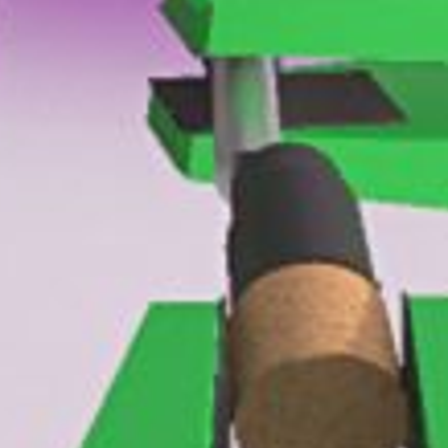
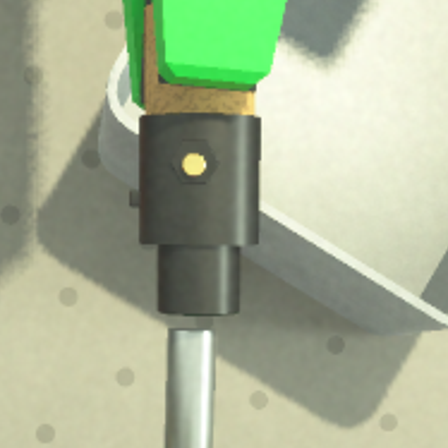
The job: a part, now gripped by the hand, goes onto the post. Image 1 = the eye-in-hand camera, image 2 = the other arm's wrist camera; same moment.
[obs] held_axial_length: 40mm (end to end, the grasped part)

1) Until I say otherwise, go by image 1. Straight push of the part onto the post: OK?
No. Shift the part 4 mm left. Then slide it straight on.
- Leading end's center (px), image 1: (286, 189)
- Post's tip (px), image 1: (250, 180)
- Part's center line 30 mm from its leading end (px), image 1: (312, 359)
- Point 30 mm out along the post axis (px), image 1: (261, 338)
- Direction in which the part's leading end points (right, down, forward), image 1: [-0.09, -0.50, 0.86]
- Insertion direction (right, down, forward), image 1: [-0.06, -0.48, 0.88]
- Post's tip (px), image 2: (192, 329)
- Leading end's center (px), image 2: (198, 312)
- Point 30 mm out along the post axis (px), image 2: (199, 109)
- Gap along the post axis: 3 mm
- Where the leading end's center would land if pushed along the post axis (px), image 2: (198, 331)
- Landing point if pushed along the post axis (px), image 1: (285, 178)
